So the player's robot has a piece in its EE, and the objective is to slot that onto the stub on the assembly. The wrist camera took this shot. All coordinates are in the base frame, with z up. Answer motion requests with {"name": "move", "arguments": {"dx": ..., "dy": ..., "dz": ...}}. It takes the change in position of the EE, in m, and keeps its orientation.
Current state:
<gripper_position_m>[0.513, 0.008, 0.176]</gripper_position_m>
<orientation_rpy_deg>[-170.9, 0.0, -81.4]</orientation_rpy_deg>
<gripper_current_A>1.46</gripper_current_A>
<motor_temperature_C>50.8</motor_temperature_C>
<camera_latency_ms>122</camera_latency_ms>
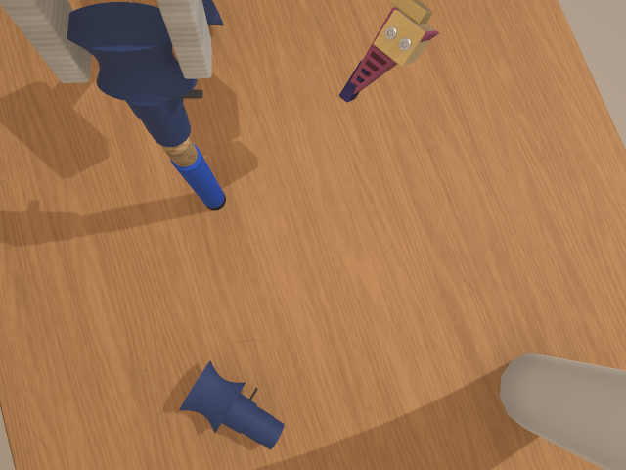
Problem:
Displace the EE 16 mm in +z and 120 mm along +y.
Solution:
{"name": "move", "arguments": {"dx": 0.000, "dy": 0.120, "dz": 0.016}}
